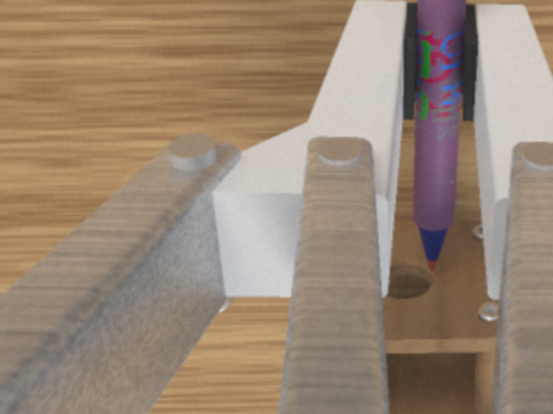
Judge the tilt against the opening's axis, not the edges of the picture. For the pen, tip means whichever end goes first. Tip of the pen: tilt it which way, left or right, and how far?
2° to the right
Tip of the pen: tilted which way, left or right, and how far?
2° to the left
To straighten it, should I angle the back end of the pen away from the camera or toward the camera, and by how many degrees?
Away from the camera, 5 degrees
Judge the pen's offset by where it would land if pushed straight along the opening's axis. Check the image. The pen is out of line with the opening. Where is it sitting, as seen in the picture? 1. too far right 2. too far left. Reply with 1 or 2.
1
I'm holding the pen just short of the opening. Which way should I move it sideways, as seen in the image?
Left.
